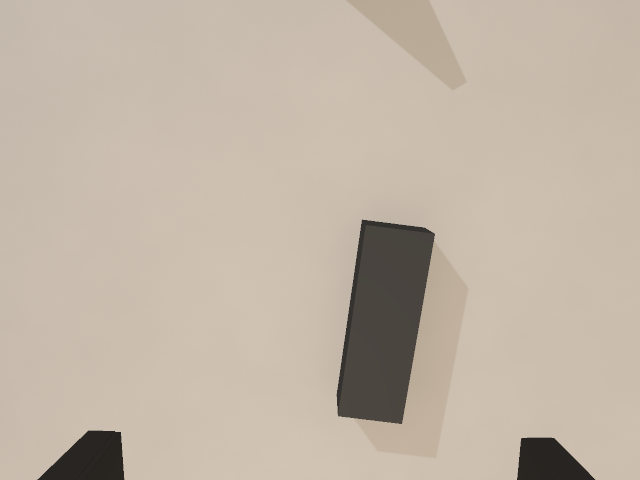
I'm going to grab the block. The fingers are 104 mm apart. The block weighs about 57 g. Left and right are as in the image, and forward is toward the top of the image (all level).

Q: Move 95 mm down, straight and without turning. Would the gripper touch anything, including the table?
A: No.

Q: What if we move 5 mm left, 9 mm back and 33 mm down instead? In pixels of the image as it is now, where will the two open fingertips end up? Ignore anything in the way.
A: (155, 416) and (459, 421)
